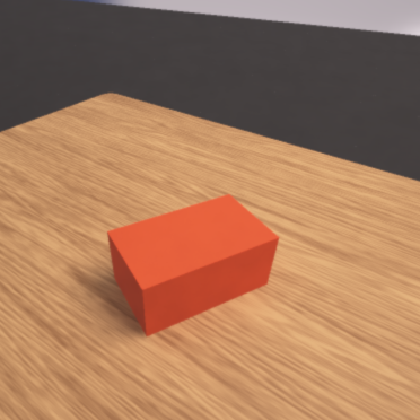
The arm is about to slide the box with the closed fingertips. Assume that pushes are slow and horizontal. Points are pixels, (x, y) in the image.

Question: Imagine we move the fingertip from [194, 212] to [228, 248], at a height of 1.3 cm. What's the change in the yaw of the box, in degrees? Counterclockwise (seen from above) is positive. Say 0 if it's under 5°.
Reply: -31
